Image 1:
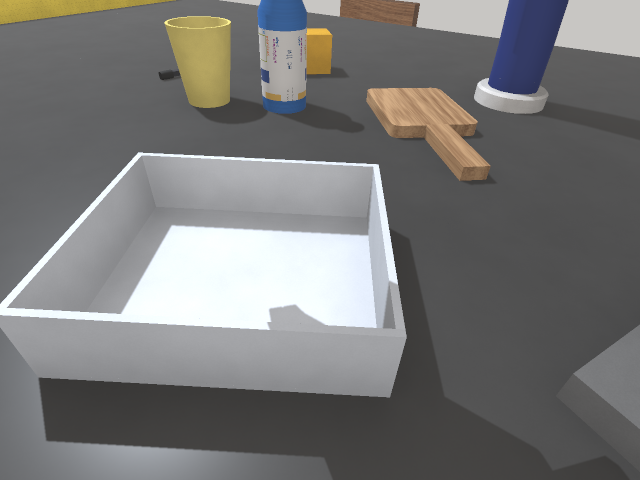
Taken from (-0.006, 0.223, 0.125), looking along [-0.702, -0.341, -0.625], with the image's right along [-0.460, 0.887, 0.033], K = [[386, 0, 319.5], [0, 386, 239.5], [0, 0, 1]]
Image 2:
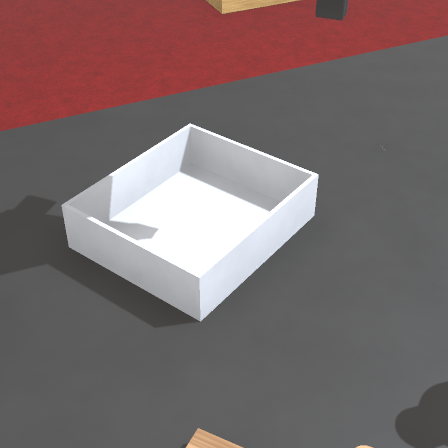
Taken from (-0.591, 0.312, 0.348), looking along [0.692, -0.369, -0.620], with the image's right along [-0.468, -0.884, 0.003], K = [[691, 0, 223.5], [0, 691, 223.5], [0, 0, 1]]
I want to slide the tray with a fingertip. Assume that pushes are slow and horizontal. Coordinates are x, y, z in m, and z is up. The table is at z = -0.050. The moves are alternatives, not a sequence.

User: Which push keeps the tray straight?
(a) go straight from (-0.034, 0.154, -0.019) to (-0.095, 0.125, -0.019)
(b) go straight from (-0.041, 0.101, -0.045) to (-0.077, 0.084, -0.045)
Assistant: (a)
